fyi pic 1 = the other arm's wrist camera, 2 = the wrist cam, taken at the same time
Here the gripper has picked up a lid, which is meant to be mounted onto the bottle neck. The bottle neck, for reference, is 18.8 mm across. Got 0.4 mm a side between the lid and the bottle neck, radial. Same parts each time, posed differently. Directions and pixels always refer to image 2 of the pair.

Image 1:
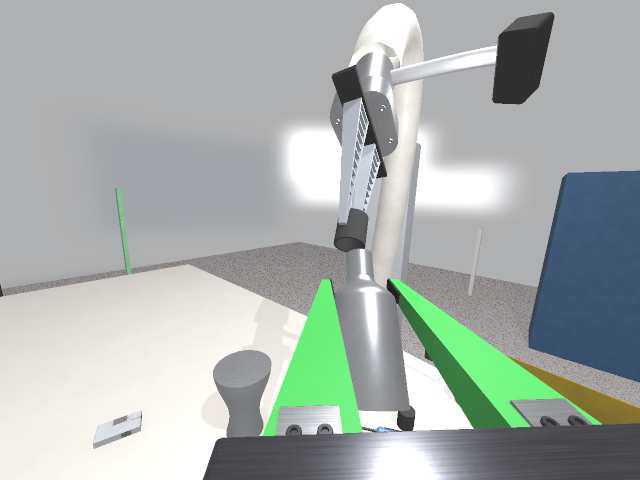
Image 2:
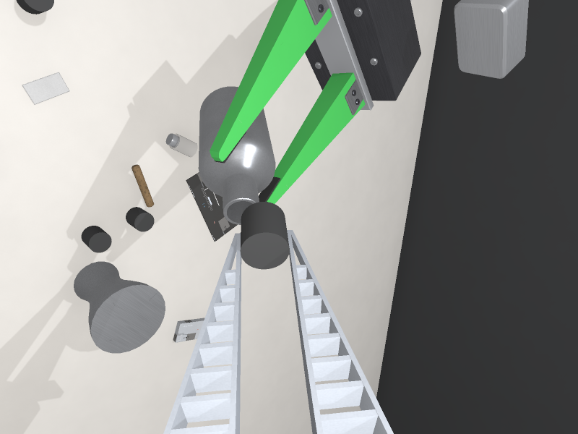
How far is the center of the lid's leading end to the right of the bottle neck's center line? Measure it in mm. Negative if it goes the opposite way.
10.1
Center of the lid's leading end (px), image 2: (263, 219)
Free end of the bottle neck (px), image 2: (242, 212)
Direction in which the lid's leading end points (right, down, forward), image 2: [-0.09, -0.59, 0.80]
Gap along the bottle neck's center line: 3.0 mm

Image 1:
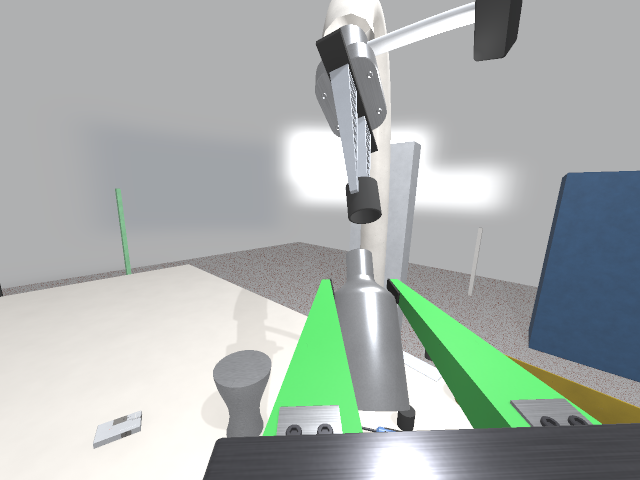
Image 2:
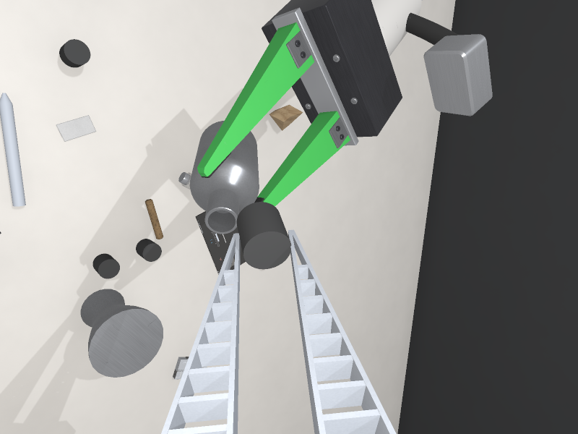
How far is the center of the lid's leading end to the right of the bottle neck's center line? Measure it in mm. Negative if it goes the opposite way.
19.4
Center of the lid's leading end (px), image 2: (258, 220)
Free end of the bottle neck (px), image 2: (221, 221)
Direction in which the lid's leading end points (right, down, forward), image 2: [-0.24, -0.57, 0.79]
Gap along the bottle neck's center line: 16.4 mm

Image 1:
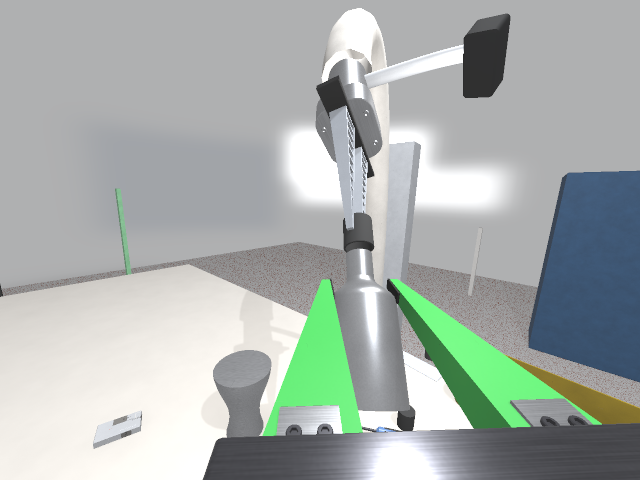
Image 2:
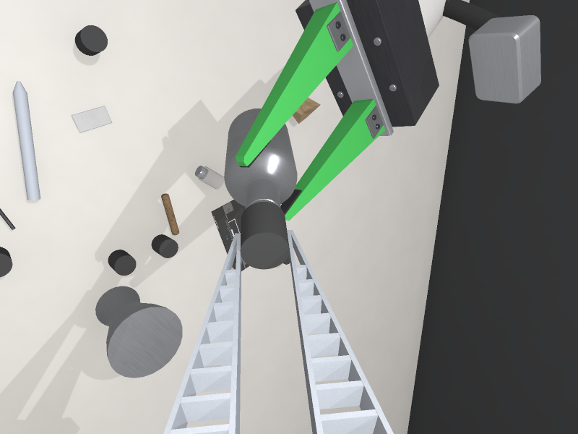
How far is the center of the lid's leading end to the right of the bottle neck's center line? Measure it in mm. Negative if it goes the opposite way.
-0.2
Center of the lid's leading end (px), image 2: (263, 219)
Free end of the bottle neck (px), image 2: (263, 214)
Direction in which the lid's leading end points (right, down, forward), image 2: [-0.09, -0.59, 0.80]
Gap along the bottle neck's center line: 5.0 mm

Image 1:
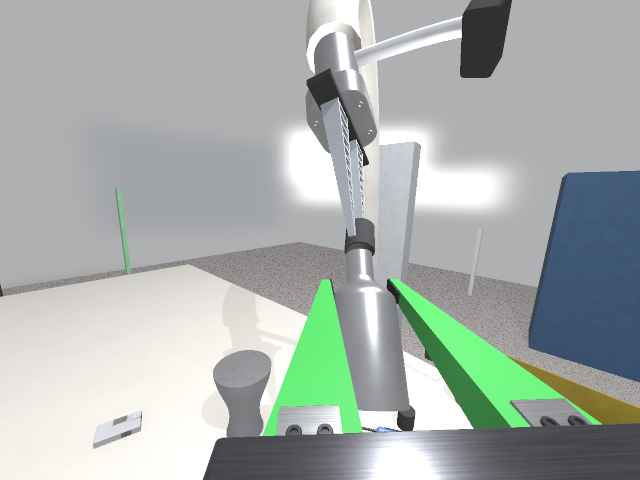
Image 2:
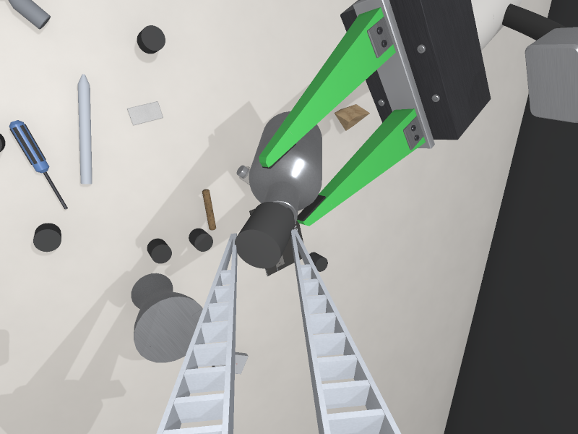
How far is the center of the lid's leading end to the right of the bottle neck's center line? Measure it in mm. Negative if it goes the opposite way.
-2.3
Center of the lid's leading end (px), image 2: (274, 220)
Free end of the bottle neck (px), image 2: (279, 216)
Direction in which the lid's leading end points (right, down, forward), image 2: [0.28, -0.55, 0.79]
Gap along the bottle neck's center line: 3.4 mm

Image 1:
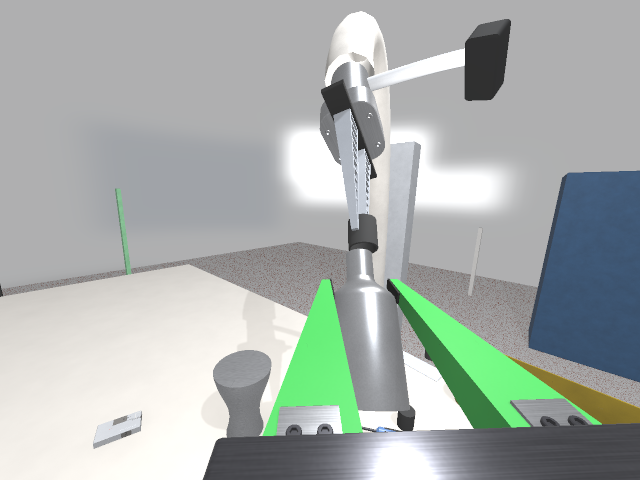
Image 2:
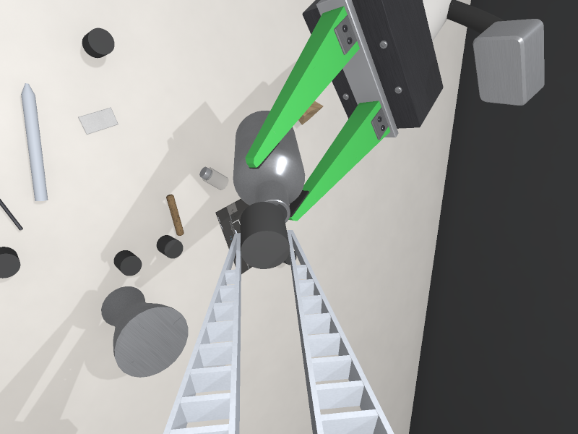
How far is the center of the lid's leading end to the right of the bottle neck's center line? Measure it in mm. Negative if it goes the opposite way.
-5.6
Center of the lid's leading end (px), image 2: (262, 220)
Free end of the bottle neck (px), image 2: (272, 214)
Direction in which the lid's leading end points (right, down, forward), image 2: [-0.12, -0.56, 0.82]
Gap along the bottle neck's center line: 7.0 mm

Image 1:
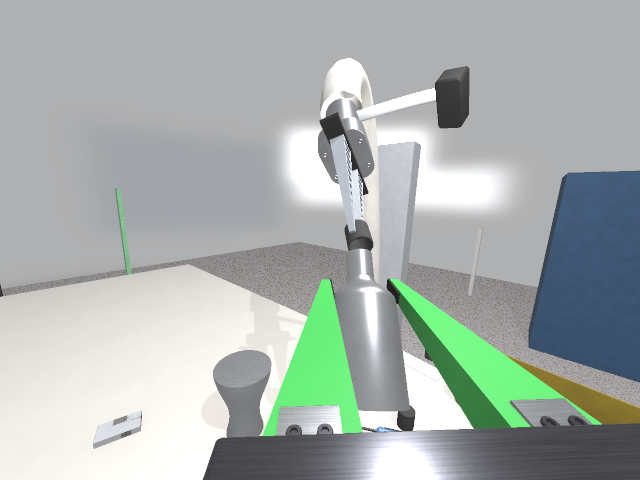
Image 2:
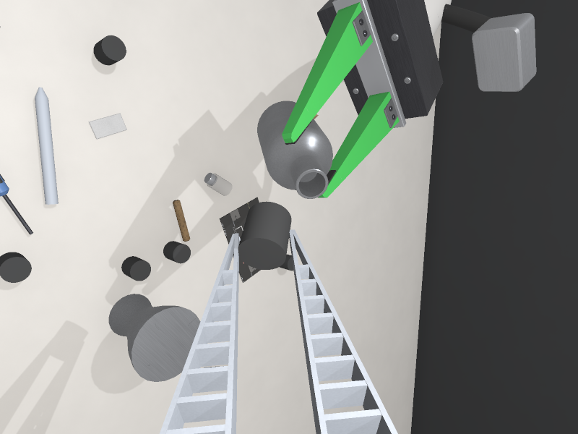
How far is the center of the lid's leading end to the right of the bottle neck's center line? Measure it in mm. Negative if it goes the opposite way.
-27.3
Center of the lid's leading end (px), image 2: (269, 217)
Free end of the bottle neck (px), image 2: (312, 184)
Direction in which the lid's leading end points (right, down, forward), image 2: [0.11, -0.69, 0.71]
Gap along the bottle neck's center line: 21.7 mm
